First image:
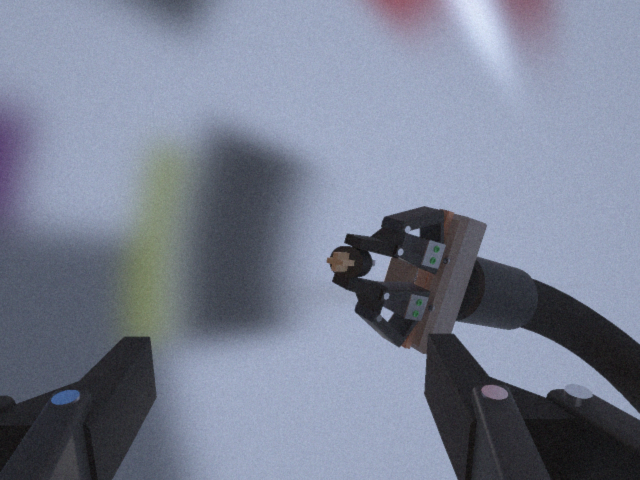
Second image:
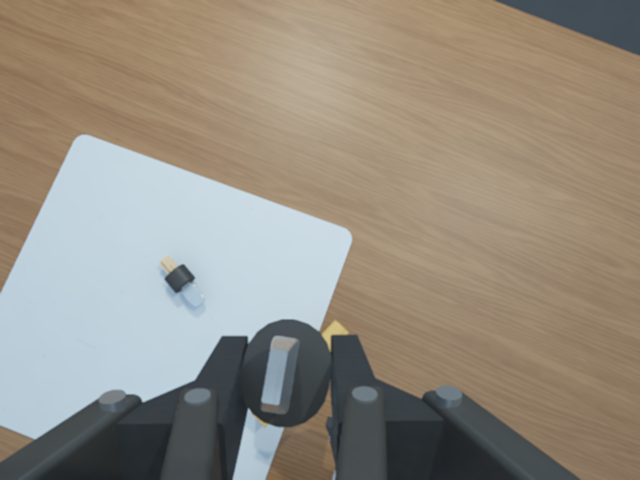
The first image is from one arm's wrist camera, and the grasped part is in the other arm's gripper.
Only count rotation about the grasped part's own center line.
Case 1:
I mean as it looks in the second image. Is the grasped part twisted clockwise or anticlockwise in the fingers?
Clockwise
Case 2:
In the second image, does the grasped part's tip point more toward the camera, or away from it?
Away
